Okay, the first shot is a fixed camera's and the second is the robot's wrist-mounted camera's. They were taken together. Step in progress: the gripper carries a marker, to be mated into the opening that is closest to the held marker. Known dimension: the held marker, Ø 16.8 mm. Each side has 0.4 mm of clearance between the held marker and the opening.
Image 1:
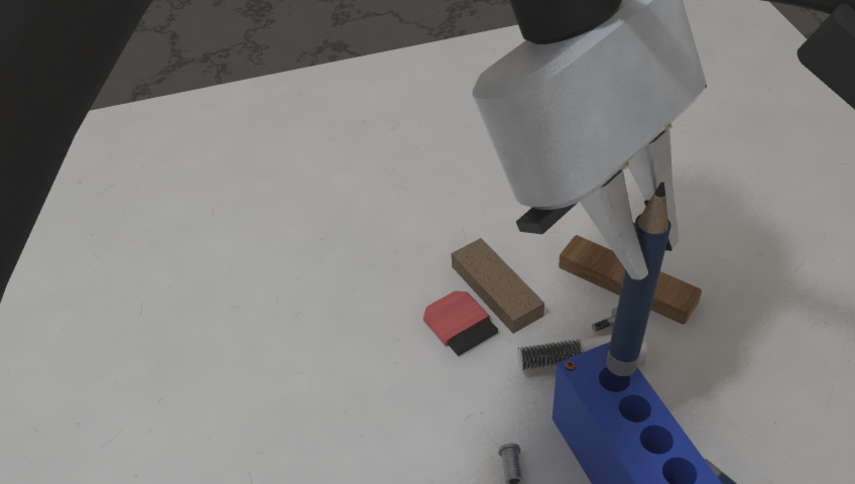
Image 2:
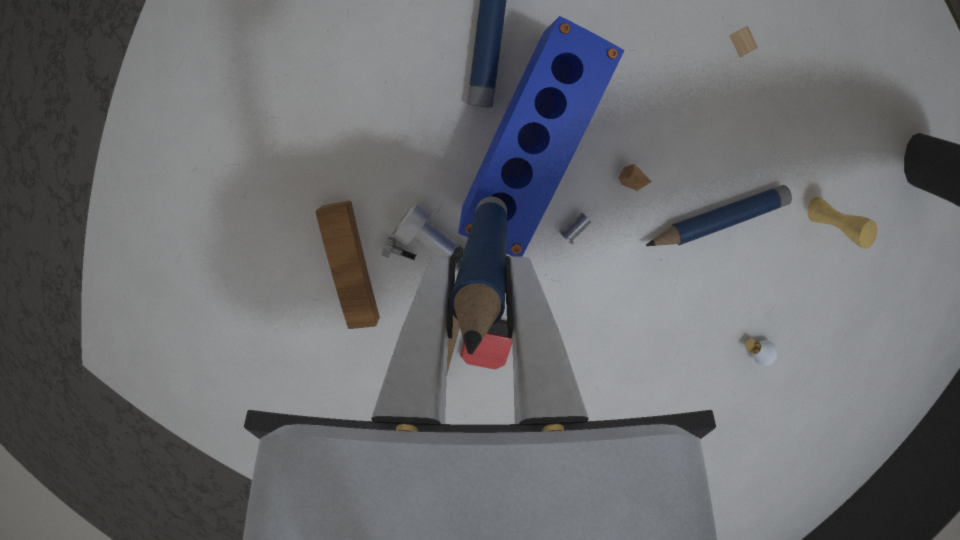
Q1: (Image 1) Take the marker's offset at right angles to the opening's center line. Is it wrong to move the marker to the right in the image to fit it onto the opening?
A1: Yes

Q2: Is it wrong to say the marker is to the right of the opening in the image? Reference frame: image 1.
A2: No

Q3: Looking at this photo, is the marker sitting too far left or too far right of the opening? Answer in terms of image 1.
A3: It's sitting too far right.

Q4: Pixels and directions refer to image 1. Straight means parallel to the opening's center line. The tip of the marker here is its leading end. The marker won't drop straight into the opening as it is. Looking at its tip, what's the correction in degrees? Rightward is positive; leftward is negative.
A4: +2°

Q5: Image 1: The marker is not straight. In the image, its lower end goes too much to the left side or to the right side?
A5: left

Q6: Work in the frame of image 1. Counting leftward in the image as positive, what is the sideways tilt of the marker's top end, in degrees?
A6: -2°

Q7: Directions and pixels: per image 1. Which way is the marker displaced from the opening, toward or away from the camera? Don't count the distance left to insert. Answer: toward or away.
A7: away

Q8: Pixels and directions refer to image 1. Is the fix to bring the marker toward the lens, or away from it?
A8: Toward the lens, 5 mm.

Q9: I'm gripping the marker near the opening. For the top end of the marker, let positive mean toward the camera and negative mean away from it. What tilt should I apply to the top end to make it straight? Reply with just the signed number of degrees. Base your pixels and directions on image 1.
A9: 3

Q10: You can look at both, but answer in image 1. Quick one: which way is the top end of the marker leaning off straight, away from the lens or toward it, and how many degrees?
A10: Away from the lens, 3°

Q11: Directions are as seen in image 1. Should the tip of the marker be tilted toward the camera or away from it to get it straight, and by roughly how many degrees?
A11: Away from the camera, 3°
